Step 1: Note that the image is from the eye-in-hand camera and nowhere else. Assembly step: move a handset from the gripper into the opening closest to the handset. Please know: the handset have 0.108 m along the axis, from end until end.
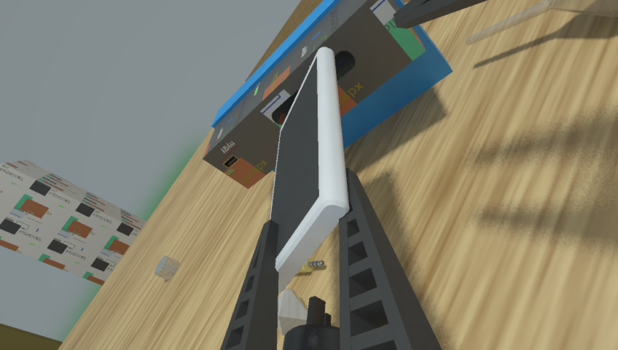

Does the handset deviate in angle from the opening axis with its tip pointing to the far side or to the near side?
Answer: Near side
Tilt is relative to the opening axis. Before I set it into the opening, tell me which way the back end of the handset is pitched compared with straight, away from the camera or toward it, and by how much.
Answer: Away from the camera by 2°
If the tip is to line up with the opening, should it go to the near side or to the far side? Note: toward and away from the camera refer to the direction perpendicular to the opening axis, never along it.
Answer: Far side
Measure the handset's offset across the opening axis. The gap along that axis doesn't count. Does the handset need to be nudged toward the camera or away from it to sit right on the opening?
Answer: Away from it
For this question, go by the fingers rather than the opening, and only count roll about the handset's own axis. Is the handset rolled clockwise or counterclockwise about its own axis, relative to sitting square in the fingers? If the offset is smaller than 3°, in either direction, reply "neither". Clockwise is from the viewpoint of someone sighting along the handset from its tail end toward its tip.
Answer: Counterclockwise
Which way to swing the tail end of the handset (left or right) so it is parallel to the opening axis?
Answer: Left
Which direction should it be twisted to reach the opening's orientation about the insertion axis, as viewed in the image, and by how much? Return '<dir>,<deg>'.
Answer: clockwise,21
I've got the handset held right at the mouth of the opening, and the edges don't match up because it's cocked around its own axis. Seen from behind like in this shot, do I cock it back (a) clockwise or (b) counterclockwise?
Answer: a
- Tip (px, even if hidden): (304, 95)
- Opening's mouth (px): (310, 91)
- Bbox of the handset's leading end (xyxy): [283, 49, 330, 133]
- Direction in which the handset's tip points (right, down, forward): [0.01, -0.70, 0.72]
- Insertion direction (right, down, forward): [0.04, -0.68, 0.73]
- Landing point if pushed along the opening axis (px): (305, 84)
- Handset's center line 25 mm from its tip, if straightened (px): (302, 119)
